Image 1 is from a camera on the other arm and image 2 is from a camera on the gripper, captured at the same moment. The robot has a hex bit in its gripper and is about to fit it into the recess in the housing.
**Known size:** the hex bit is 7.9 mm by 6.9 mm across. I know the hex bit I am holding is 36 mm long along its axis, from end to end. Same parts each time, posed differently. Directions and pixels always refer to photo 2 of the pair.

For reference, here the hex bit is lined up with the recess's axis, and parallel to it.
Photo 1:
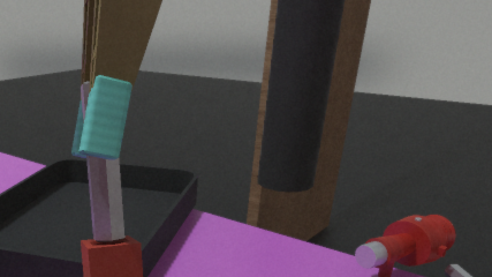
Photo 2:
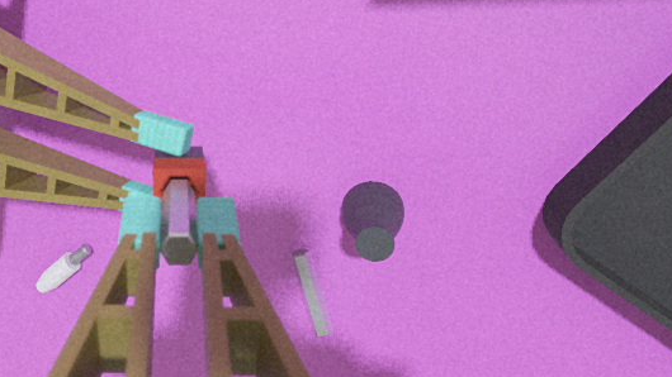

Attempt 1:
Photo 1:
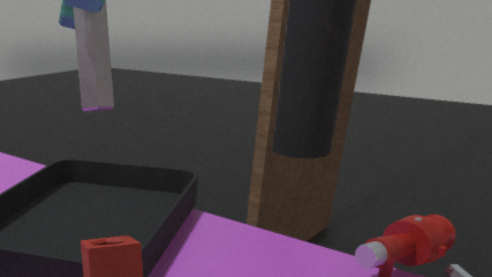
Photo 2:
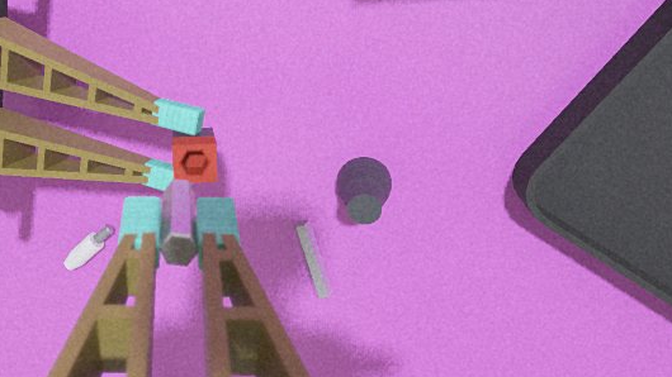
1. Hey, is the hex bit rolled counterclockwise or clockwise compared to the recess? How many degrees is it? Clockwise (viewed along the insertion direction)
Clockwise, 8°

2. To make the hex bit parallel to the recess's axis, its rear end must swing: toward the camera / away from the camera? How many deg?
0°
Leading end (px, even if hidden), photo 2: [179, 192]
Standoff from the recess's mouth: 29 mm

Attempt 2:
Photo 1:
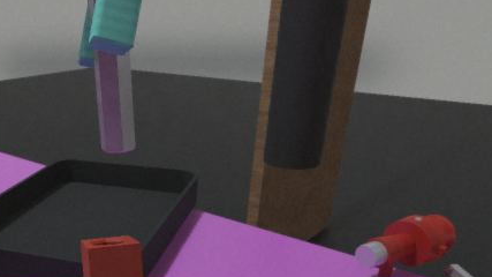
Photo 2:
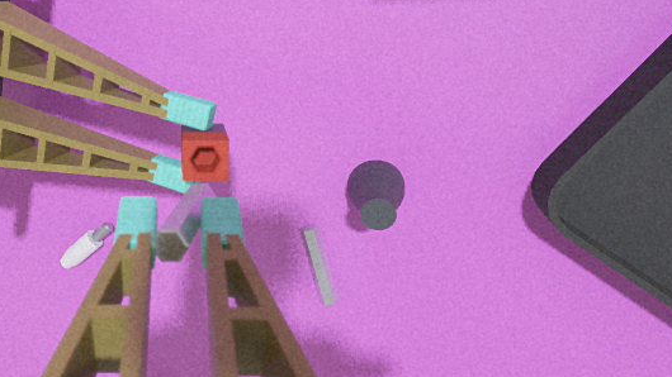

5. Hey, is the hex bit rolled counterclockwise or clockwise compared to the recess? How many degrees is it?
Counterclockwise, 4°

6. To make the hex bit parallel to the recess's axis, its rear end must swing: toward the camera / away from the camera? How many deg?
Away, 4°
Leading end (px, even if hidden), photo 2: [200, 195]
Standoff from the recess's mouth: 21 mm
